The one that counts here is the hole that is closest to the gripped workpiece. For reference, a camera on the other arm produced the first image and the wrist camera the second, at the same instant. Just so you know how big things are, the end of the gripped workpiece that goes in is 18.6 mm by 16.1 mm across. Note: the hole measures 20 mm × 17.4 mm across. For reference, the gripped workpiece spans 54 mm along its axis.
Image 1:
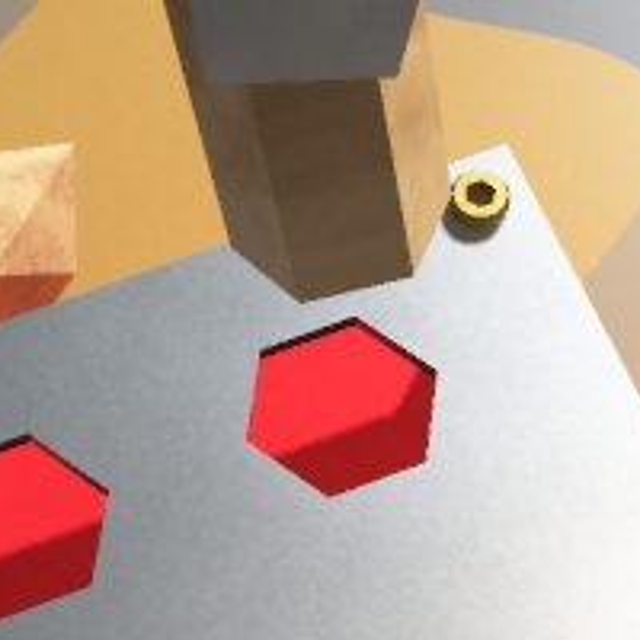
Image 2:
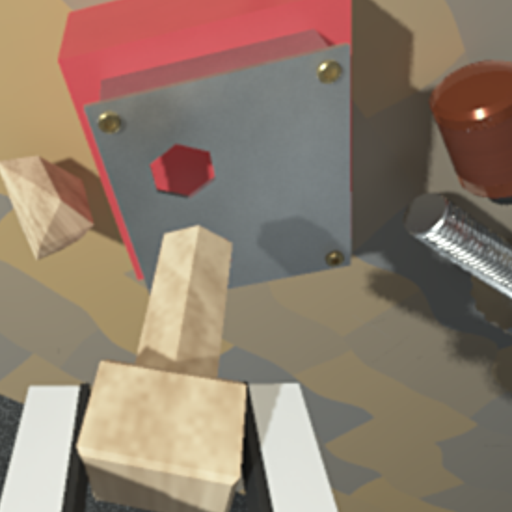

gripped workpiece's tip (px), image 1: (341, 221)
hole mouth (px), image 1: (342, 405)
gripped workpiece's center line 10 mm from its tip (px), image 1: (321, 126)
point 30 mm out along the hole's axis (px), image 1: (351, 225)
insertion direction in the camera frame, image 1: [0.01, 0.33, 0.94]
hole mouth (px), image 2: (183, 172)
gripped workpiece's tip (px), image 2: (197, 250)
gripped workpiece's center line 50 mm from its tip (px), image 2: (160, 466)
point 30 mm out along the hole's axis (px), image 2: (193, 242)
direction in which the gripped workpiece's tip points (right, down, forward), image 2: [0.18, -0.71, 0.68]
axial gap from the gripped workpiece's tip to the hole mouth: 31.8 mm
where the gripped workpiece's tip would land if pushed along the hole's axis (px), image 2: (185, 175)
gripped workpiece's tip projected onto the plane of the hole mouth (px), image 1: (332, 413)
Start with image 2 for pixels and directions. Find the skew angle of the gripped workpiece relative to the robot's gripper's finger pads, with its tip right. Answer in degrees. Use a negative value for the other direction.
11
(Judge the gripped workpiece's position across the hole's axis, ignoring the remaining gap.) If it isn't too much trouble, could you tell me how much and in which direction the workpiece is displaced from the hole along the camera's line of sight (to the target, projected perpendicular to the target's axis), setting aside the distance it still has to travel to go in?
1.1 mm away from the camera
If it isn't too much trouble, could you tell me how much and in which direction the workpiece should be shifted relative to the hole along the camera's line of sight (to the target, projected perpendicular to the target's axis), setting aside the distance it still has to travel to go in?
1.1 mm toward the camera
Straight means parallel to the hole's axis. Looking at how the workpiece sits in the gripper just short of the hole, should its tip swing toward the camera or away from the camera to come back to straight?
Its tip should swing 6° away from the camera.
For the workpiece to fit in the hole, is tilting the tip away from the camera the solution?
Yes
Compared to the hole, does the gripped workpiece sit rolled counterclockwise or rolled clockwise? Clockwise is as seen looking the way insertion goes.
clockwise
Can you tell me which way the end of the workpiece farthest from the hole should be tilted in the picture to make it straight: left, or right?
Right
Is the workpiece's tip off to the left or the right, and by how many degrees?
The right, 14°
